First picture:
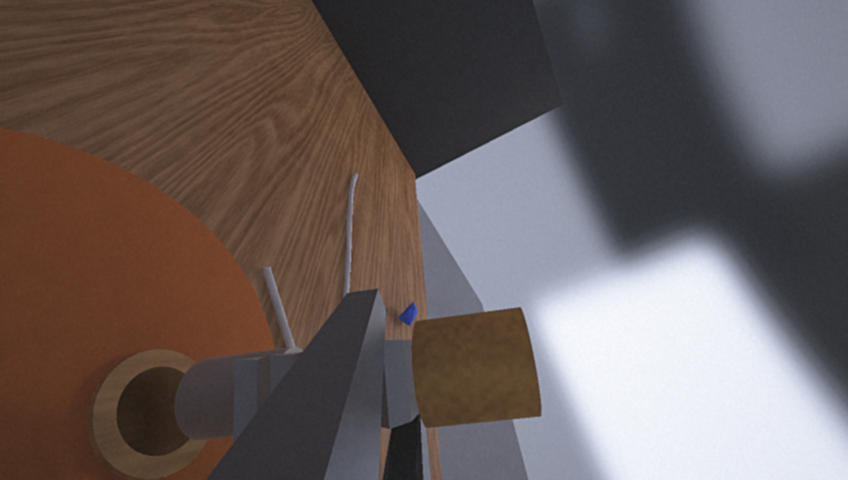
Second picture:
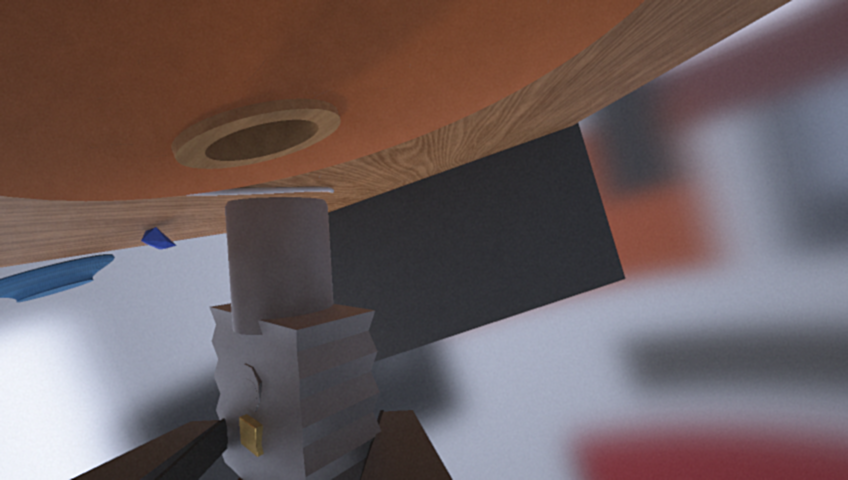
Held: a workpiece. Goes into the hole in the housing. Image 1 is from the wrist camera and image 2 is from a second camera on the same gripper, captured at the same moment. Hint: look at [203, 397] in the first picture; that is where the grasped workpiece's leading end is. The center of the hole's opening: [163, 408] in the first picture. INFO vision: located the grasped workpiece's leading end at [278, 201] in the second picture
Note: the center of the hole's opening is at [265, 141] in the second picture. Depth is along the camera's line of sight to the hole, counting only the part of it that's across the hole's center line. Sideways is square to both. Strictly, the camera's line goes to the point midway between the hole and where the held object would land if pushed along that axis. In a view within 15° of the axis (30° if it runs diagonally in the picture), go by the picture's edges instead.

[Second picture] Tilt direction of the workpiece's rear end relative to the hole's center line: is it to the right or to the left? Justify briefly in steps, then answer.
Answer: Tip at [278, 201]
50 mm back along its center line: [292, 425]
If it were straight, that would be at [357, 405]
The difference has a component of 68.8 px to the left
At about 4.78 px/mm, that's 68.8 / 4.78 = 14.4 mm
Its rear end leans asin(14.4 / 50) = 17° that way, so its tip points to the right
Answer: left
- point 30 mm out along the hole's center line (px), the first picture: [247, 371]
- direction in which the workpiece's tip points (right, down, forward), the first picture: [-0.98, 0.15, 0.11]
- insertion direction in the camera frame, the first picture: [-0.89, 0.42, 0.20]
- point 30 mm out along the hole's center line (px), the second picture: [314, 270]
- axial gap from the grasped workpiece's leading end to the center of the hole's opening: 13.0 mm
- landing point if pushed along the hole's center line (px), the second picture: [256, 144]
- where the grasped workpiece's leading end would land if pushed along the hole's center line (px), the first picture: [168, 413]
